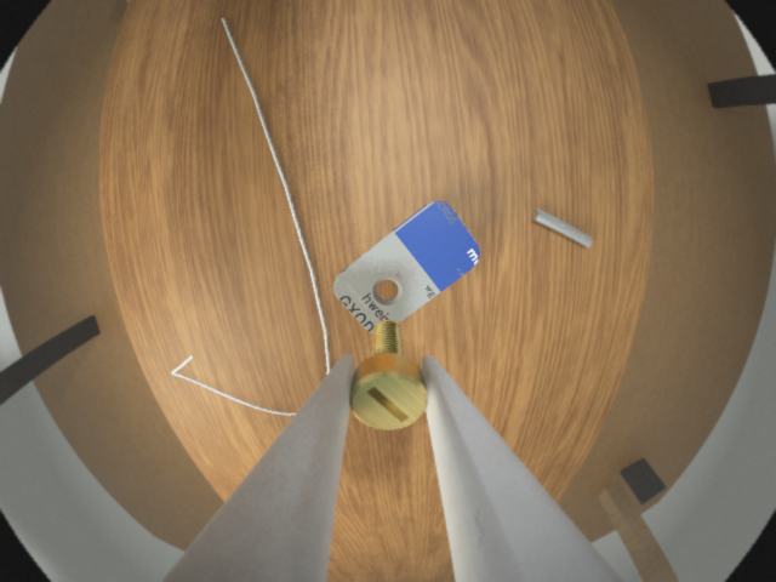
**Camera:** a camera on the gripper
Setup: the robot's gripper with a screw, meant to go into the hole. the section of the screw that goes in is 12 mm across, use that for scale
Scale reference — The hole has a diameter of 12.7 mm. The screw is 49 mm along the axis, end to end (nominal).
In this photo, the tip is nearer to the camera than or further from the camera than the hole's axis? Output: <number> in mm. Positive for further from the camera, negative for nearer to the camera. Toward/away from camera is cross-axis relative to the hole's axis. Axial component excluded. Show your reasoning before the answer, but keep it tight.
Tip at (387, 331), hole at (387, 291)
Gap along the axis ≈ 38.8 mm
Pushed straight in, it lands at (386, 301)
Its miss has a component of 9.9 px further from the camera
Scale that way ≈ 1.68 px/mm
Offset = 9.9 / 1.68 = 5.9 mm
Answer: 5.9
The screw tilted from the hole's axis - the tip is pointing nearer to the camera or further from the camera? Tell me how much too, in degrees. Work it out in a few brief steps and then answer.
Tip at (387, 331)
30 mm back along its center line: (387, 369)
If it were straight, that would be at (387, 369)
The difference has a component of 0.0 px further from the camera
At about 2.41 px/mm, that's 0.0 / 2.41 = 0.0 mm
Its back end leans asin(0.0 / 30) = 0° that way
Answer: 0 deg
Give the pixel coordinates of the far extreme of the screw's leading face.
(387, 342)
